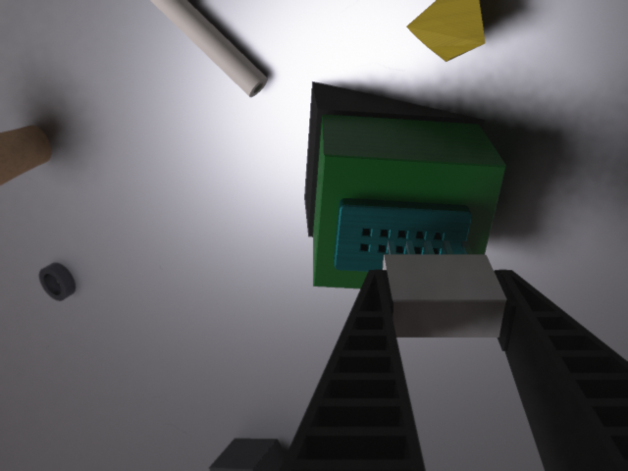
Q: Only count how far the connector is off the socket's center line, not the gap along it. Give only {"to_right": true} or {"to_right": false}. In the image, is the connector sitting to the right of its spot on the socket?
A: {"to_right": true}

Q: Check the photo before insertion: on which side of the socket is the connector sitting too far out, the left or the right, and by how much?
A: The right, 6.0 mm

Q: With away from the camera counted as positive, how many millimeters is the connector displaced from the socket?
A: 2.3 mm

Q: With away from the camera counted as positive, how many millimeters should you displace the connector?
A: -2.3 mm

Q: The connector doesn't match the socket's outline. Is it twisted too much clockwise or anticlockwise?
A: anticlockwise
